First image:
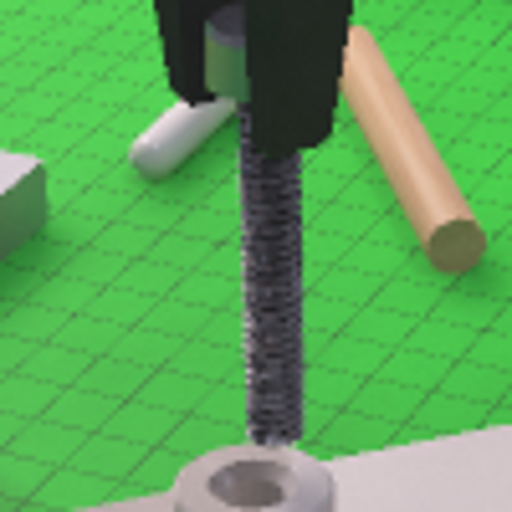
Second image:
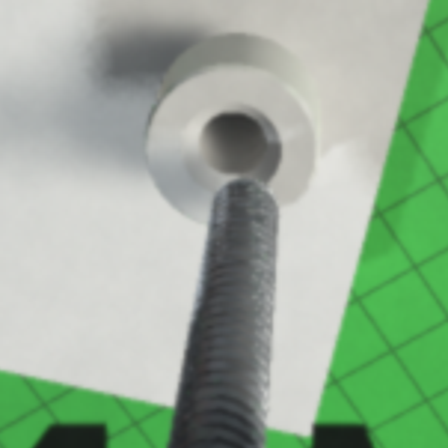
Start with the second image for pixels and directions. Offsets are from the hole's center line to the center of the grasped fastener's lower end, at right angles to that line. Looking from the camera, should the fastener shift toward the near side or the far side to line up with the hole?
Near side
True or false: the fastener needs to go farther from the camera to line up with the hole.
False
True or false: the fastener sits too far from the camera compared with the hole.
True
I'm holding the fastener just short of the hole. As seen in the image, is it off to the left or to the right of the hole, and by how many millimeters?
To the right, 2 mm
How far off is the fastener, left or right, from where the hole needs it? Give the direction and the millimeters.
2 mm right
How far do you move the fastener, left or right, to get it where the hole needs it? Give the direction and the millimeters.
2 mm left
